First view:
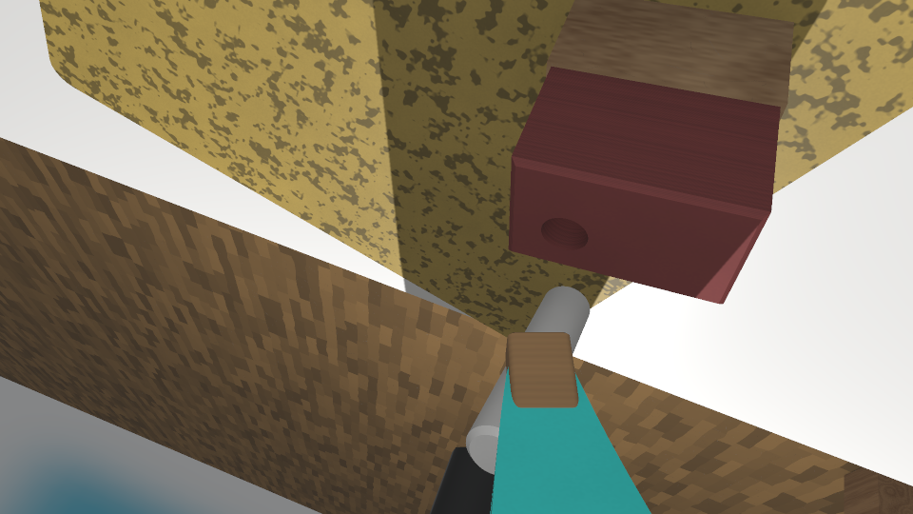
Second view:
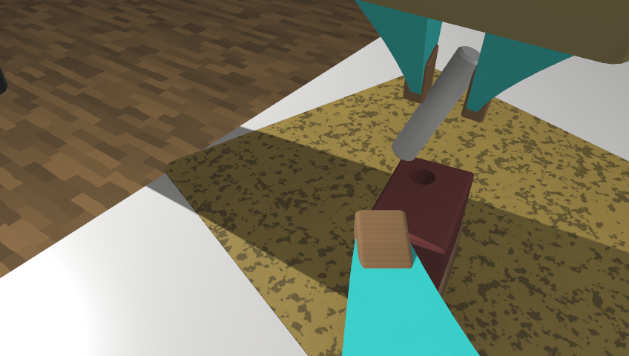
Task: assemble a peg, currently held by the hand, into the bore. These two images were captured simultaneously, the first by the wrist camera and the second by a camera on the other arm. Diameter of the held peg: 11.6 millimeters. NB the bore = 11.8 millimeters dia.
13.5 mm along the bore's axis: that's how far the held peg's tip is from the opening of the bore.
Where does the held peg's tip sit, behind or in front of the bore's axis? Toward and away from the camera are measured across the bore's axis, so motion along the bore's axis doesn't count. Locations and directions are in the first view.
behind
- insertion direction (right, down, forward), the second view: [0.00, 0.78, 0.62]
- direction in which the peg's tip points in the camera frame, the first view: [0.39, -0.44, 0.81]
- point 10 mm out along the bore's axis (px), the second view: [425, 158]
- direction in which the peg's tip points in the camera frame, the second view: [-0.37, 0.65, 0.67]
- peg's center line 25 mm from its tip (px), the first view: [538, 363]
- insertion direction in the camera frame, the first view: [0.34, -0.75, 0.56]

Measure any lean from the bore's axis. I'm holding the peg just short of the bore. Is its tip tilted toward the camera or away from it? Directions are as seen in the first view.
Away from the camera.

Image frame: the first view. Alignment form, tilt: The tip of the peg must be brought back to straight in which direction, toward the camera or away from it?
The tip must be brought back 22° toward the camera.
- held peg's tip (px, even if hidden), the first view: [567, 304]

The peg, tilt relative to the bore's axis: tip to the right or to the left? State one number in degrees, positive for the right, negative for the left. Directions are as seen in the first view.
5

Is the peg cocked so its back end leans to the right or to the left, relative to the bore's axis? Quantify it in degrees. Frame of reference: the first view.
left, 5 deg
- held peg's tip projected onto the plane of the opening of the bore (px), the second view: [398, 177]
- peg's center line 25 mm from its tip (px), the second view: [432, 110]
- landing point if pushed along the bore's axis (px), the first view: [580, 262]
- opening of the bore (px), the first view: [564, 234]
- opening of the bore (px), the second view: [422, 176]
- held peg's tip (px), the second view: [402, 152]

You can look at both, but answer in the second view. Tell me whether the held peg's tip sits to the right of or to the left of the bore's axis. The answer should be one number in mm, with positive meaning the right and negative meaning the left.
-10.4

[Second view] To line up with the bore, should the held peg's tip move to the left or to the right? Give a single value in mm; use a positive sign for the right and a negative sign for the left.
10.4
